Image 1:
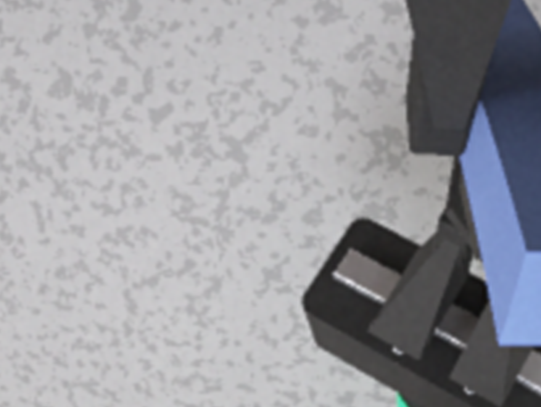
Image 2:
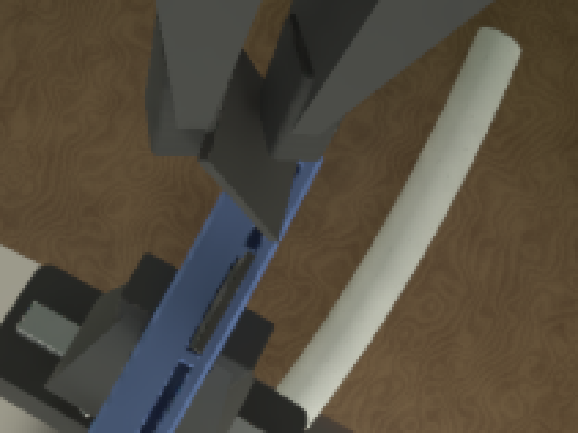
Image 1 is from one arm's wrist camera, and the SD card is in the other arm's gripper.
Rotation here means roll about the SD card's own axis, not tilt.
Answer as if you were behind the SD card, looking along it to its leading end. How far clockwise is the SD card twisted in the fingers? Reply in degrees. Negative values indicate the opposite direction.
23.8
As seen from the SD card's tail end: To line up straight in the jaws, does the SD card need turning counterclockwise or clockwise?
counterclockwise
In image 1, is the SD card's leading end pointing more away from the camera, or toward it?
toward
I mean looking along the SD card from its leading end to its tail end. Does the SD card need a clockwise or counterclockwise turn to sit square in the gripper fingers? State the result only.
clockwise
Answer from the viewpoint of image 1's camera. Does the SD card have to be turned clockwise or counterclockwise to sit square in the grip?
clockwise
